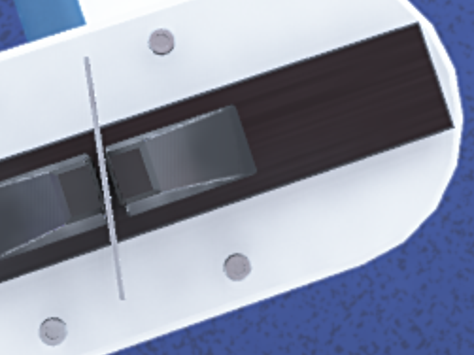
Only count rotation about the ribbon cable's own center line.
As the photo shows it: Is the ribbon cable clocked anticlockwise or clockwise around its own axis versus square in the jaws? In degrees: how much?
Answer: clockwise, 10.0°
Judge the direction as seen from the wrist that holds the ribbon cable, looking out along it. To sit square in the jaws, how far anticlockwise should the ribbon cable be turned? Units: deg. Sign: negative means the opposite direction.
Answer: -10.0
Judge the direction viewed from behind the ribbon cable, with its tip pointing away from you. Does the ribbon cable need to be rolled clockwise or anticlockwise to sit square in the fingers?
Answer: clockwise
